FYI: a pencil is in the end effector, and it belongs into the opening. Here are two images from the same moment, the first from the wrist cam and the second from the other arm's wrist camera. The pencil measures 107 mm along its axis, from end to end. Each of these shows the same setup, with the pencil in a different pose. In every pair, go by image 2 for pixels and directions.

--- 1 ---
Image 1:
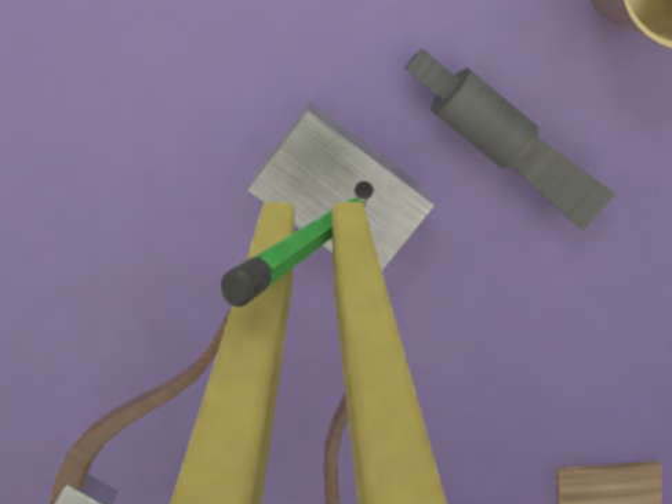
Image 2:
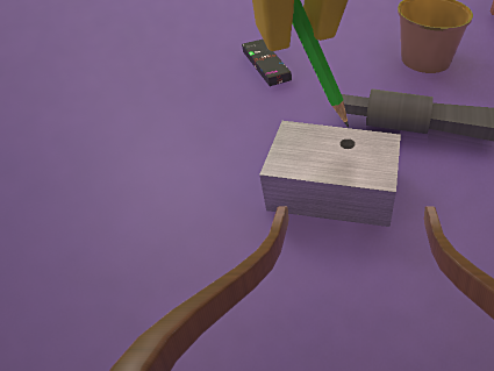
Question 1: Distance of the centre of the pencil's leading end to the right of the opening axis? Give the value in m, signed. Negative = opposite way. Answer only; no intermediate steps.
0.0000

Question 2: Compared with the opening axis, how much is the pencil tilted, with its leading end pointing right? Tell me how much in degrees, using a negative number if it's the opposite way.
21

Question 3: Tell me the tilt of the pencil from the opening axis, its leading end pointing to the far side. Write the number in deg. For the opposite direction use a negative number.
1
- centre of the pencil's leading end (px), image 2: (348, 126)

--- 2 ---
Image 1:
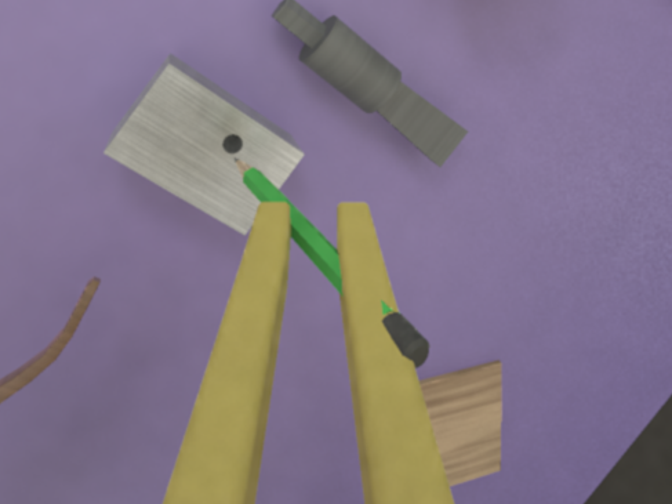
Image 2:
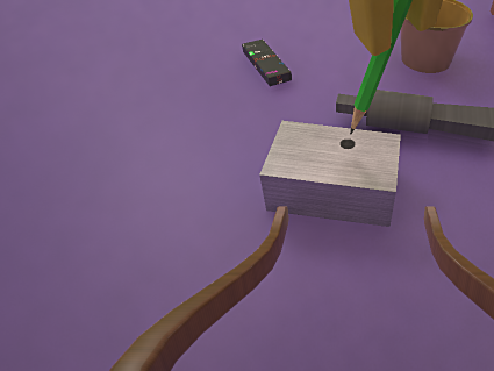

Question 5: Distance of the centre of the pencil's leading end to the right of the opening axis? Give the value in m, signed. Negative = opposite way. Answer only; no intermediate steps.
0.0013

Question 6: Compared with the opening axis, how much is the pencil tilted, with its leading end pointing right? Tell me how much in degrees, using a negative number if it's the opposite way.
-15

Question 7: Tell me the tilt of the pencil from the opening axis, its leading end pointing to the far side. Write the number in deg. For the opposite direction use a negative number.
-3
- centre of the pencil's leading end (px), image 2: (350, 134)

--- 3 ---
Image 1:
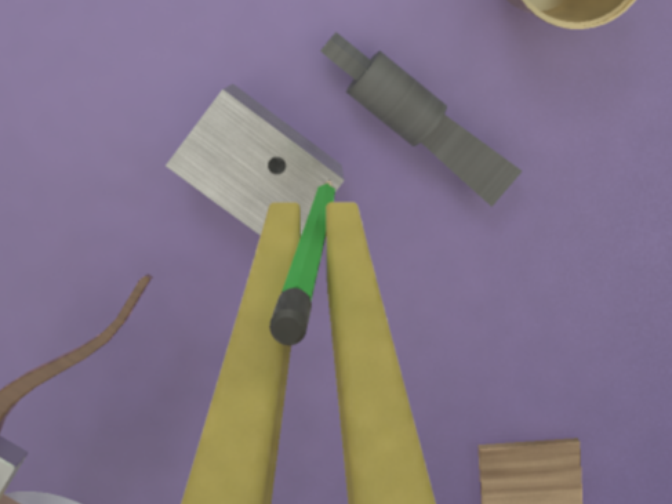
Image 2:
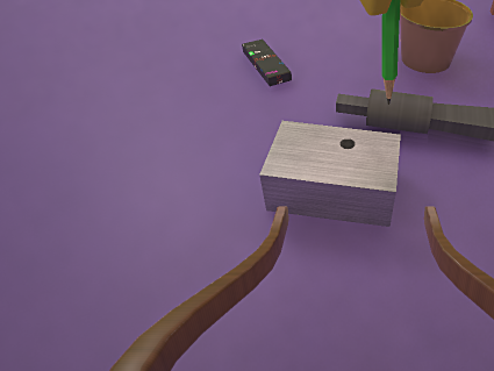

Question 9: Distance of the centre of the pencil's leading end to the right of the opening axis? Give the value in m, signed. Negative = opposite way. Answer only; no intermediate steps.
0.0188

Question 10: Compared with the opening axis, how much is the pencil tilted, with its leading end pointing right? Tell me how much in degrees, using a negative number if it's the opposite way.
5

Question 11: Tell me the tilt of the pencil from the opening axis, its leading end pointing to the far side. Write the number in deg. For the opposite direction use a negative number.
3
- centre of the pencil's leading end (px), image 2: (388, 104)

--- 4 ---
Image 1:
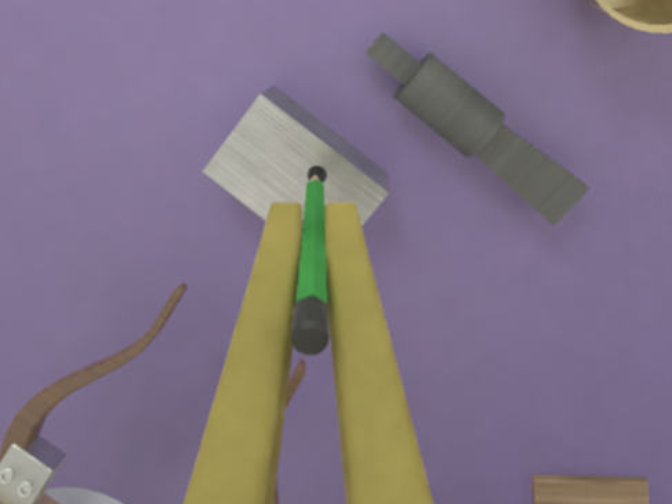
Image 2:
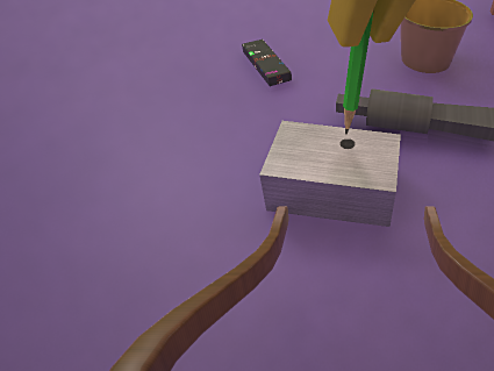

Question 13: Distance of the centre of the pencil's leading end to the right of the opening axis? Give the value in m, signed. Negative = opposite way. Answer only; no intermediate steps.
-0.0009

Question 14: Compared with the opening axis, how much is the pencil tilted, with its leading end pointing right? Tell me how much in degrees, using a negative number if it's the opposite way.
-5

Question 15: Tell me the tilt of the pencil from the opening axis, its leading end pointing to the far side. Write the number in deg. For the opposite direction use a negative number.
-4
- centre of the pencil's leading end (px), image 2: (346, 134)
